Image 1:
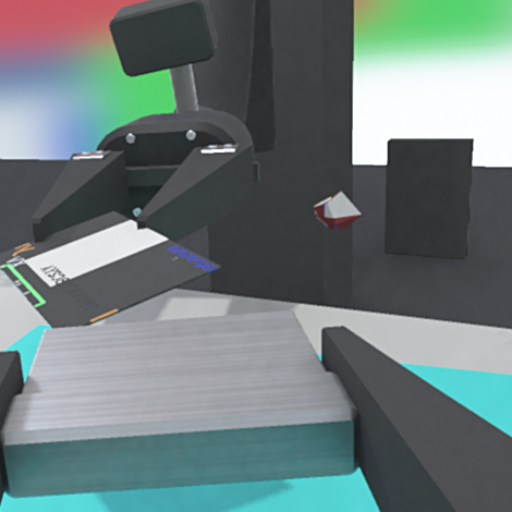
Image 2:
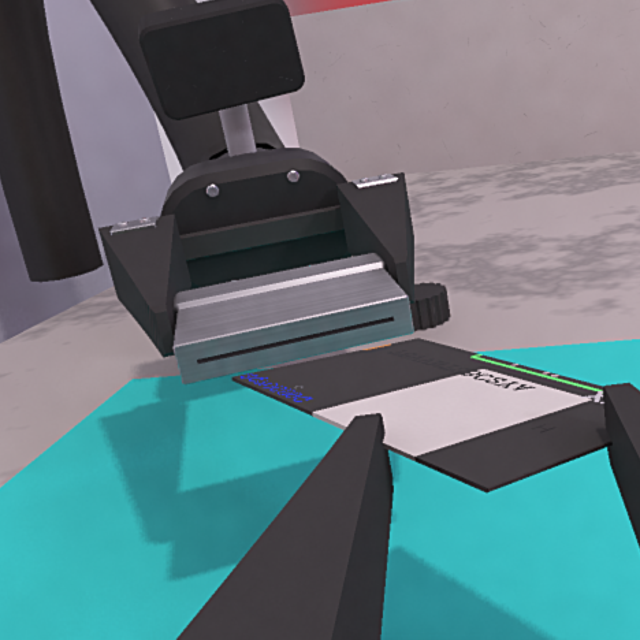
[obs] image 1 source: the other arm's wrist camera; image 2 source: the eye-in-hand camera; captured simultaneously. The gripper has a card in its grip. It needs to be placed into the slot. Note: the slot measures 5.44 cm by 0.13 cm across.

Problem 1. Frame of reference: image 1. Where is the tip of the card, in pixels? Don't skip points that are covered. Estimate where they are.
(144, 300)

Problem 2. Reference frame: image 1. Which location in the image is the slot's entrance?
(169, 339)

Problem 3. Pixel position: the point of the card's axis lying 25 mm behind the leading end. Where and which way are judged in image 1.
(112, 276)

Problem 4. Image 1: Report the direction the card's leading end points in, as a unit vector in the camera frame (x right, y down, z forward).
[0.43, 0.25, -0.87]

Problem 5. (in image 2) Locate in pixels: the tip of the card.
(332, 357)

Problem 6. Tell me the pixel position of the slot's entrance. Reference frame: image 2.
(298, 339)

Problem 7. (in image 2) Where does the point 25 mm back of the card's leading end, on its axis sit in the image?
(392, 377)

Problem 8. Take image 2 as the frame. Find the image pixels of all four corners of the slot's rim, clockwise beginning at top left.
(200, 358), (390, 317), (391, 321), (201, 363)

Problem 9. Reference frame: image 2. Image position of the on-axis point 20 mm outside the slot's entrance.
(305, 363)

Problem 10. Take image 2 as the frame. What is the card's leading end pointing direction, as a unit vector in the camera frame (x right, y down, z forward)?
[-0.65, -0.14, 0.75]

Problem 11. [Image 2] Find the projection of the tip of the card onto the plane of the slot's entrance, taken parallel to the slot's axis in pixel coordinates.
(320, 328)

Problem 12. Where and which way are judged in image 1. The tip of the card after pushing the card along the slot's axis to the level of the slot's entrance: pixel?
(144, 335)

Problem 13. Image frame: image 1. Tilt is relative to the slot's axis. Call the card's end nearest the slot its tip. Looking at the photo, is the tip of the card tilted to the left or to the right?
To the right.

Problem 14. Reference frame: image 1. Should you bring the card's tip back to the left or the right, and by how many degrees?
The left, 25°

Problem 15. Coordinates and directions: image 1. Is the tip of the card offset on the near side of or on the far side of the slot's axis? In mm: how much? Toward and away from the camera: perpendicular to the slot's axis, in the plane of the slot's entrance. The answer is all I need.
Near side, 1.5 mm

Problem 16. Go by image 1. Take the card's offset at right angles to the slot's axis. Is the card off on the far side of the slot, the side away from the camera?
No

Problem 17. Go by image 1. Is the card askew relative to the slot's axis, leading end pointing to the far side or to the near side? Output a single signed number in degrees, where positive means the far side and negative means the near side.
0

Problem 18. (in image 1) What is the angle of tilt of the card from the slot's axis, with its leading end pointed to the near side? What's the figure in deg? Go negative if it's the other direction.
0

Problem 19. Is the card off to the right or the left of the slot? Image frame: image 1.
It's off to the left.

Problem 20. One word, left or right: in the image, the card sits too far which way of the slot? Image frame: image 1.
left

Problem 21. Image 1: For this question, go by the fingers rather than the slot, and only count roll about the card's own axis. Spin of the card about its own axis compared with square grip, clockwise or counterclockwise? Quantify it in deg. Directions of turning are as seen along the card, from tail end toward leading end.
Clockwise, 8°

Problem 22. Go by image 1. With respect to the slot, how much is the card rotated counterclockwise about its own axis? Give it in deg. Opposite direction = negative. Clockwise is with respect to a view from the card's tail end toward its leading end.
-9

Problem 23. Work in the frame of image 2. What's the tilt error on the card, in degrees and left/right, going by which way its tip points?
25° left

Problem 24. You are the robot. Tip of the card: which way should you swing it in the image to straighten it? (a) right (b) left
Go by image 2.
a

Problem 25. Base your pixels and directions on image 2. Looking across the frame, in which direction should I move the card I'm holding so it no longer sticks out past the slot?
To the left.

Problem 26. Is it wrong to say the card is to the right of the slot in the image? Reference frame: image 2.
No
